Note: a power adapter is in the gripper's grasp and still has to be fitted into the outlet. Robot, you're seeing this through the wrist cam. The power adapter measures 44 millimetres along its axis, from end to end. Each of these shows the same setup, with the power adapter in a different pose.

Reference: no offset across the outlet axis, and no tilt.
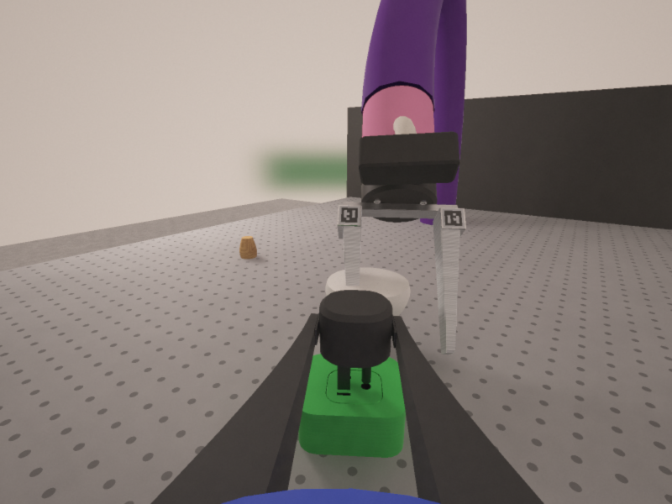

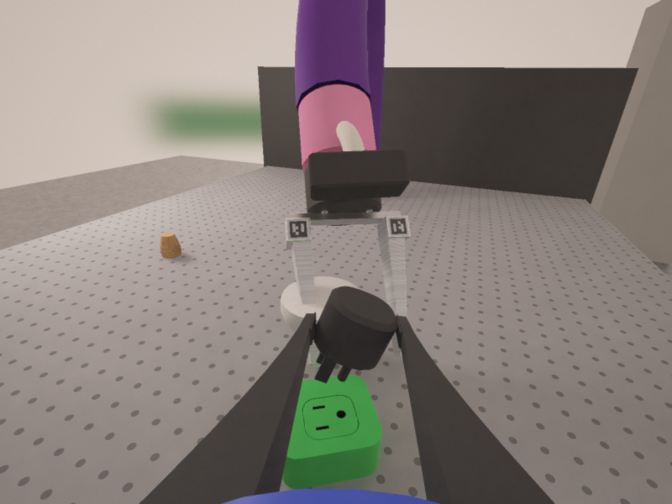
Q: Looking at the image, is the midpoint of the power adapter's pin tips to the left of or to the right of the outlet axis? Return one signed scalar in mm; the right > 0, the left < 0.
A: -0.5
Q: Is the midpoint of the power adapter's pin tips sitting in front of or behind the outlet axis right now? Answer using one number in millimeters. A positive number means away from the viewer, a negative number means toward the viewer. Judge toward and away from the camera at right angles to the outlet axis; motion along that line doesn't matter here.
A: 3.0
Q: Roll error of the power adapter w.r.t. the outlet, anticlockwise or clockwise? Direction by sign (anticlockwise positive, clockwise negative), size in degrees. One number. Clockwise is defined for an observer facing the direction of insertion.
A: -12.6
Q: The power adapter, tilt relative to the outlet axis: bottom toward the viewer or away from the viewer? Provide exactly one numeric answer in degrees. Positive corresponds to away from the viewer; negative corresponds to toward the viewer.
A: -4.9
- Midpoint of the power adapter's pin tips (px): (330, 375)

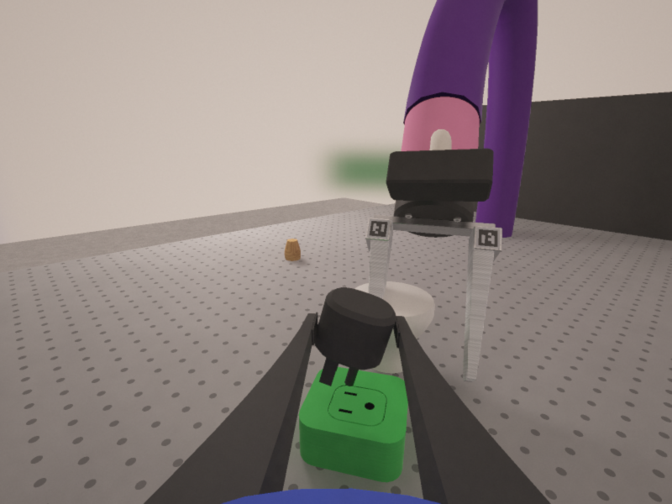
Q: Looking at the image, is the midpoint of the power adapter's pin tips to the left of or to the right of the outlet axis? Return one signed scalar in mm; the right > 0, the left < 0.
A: -10.5
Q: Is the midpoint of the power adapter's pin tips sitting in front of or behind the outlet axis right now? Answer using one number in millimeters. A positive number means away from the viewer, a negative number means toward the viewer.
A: 1.2
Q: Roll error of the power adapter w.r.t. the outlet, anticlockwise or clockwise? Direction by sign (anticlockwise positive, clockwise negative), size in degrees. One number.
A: 2.2
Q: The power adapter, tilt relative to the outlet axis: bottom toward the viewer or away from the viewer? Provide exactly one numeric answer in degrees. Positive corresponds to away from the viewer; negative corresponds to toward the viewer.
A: -2.1
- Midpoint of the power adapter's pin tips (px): (337, 379)

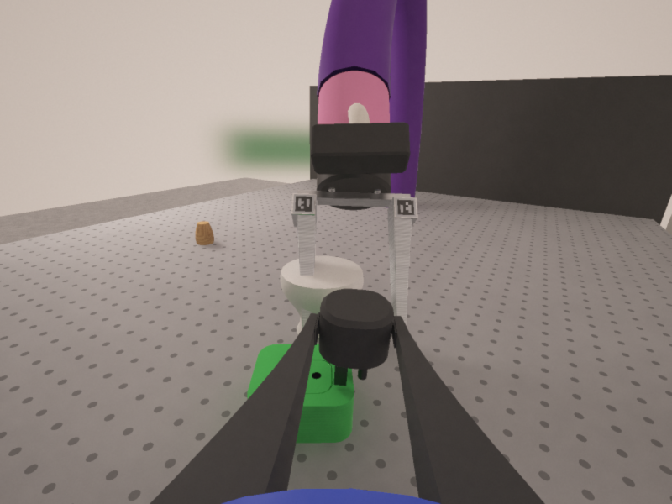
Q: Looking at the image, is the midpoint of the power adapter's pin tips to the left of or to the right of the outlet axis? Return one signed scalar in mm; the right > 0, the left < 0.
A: 23.5
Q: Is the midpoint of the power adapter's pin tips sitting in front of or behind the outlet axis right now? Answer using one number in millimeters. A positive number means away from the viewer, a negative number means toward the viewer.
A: -1.3
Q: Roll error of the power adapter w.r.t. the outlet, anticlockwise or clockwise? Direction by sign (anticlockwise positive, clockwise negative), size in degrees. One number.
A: -5.4
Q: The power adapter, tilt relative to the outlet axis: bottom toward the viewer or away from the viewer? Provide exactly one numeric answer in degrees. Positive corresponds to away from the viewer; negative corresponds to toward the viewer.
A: 3.7
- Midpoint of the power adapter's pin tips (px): (350, 376)

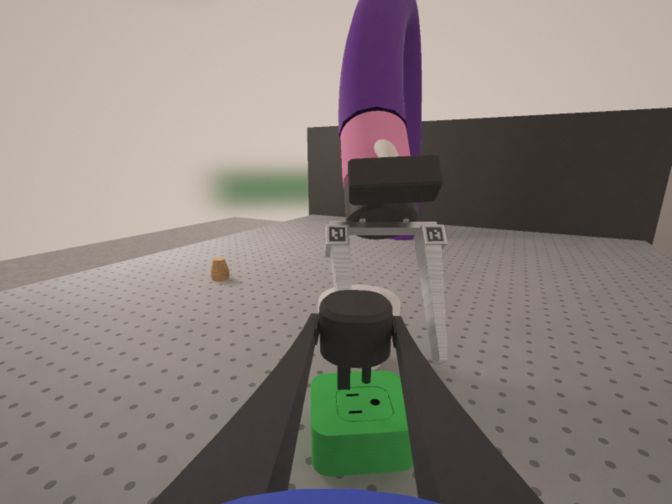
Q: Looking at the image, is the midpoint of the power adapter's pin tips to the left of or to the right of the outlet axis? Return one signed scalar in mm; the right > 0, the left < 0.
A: -4.9
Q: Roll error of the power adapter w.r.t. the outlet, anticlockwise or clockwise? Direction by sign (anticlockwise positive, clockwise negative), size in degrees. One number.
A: -7.8
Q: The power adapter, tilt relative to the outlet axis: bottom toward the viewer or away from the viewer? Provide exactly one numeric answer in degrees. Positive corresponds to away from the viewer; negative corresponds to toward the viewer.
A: 2.7
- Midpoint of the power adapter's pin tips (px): (354, 381)

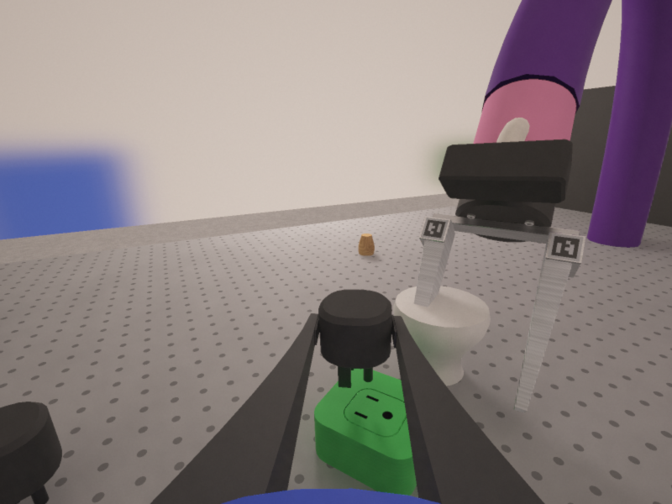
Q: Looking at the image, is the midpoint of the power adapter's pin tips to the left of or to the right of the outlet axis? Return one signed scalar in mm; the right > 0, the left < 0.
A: -10.2
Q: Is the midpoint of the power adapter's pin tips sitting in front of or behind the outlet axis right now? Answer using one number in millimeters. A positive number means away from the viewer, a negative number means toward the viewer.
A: 10.2
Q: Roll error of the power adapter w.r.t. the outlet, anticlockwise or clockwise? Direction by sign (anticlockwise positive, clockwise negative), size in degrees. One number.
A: 22.8
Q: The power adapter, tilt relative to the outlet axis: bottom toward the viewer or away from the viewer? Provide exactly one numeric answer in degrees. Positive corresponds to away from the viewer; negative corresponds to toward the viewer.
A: 2.2
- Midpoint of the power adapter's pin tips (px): (356, 378)

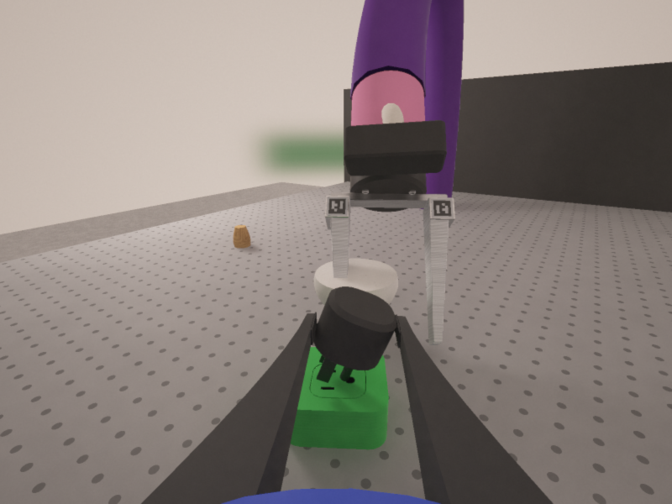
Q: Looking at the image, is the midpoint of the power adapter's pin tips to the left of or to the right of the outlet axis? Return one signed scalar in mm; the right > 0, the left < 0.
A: -2.9
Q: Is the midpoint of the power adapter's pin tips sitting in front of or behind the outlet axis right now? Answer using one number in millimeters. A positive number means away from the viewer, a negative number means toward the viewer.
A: 0.2
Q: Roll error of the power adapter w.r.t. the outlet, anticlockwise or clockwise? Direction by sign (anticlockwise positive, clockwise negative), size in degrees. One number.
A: 0.0
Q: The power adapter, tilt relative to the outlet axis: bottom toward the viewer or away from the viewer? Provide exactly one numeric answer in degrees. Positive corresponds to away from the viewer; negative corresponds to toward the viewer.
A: 2.1
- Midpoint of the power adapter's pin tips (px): (332, 374)
